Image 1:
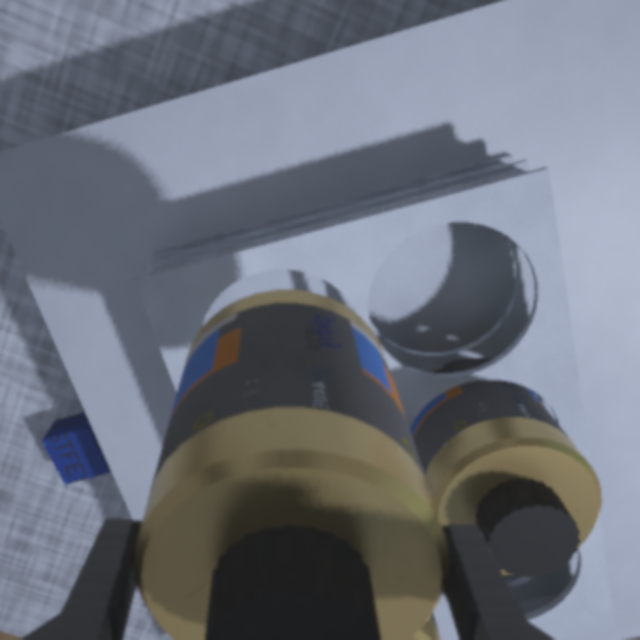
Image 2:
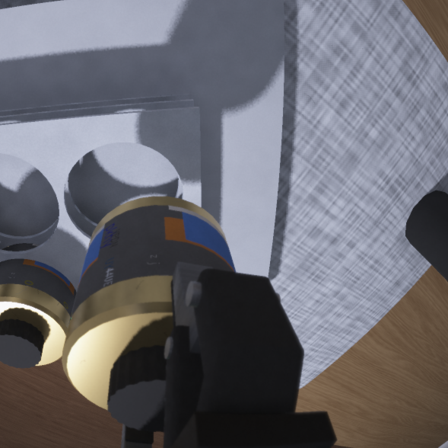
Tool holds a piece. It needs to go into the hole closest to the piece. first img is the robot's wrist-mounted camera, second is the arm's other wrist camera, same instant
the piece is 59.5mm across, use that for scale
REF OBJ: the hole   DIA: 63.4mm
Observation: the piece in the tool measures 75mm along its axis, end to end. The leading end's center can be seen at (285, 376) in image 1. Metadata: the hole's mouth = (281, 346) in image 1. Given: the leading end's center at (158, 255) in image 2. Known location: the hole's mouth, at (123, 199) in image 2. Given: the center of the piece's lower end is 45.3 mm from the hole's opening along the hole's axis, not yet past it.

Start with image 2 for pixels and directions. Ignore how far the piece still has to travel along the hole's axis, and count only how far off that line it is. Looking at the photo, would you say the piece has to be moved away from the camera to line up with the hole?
No

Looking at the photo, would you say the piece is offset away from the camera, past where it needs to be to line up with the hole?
Yes

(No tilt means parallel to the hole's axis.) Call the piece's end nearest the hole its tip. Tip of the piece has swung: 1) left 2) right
2

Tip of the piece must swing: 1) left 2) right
1

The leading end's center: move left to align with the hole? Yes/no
yes

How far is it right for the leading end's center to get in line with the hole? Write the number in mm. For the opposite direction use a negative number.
-14.4
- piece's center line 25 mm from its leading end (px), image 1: (287, 436)
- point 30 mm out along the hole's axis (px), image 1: (282, 390)
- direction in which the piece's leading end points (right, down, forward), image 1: [0.01, -0.35, 0.94]
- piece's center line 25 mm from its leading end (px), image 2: (159, 293)
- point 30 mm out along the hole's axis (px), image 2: (123, 229)
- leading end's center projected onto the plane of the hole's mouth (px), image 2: (151, 204)
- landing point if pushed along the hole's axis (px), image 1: (283, 310)

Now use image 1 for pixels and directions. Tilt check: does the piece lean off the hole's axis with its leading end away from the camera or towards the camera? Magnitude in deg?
4 degrees towards

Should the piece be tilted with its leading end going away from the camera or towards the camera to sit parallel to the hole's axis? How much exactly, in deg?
4 degrees away
